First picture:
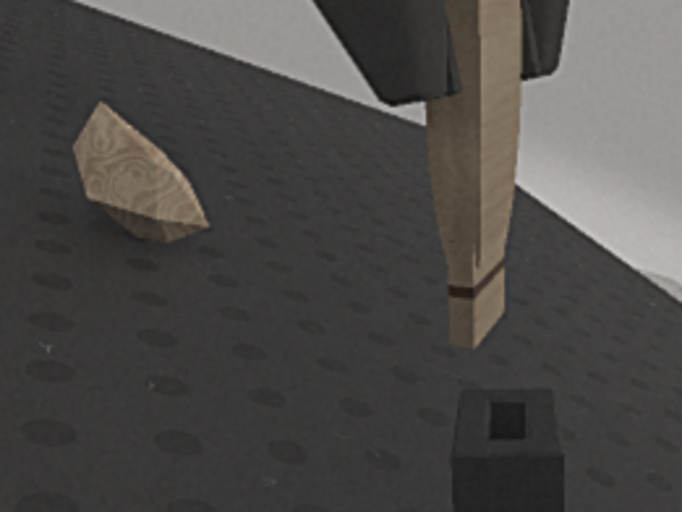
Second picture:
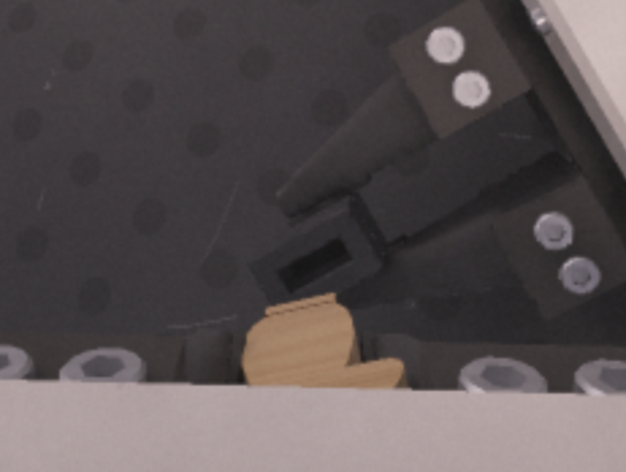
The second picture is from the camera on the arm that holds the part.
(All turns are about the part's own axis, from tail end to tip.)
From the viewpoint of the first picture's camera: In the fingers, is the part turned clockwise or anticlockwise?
anticlockwise
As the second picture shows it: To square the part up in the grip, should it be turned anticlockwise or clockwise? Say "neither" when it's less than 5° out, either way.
clockwise
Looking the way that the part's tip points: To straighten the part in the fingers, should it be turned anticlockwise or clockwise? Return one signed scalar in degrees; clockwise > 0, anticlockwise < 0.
13.6
